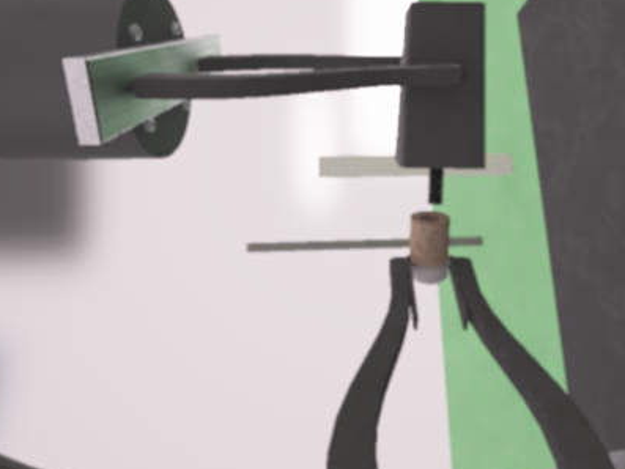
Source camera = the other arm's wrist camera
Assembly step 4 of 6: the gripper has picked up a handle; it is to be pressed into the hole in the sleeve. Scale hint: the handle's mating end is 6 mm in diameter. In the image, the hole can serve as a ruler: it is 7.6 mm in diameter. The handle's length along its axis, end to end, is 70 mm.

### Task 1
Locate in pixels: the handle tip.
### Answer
[435, 203]

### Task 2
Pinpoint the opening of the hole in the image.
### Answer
[429, 217]

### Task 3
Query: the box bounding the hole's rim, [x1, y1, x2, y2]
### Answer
[419, 213, 440, 221]

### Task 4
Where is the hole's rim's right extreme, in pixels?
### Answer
[440, 217]

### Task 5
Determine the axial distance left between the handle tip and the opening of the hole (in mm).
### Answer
4.1 mm

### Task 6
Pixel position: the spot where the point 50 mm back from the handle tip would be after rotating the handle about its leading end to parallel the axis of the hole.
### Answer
[439, 65]

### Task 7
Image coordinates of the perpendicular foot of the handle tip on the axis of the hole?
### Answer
[430, 206]

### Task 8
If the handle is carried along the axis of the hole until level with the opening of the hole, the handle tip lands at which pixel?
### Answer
[434, 214]

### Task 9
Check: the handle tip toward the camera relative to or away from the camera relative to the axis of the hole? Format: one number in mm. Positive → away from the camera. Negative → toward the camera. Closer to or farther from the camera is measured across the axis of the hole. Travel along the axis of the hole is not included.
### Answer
3.7

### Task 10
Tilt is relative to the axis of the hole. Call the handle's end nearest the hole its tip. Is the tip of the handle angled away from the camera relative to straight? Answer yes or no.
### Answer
no

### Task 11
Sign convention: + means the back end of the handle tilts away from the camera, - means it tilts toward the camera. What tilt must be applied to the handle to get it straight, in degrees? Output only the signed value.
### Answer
-7
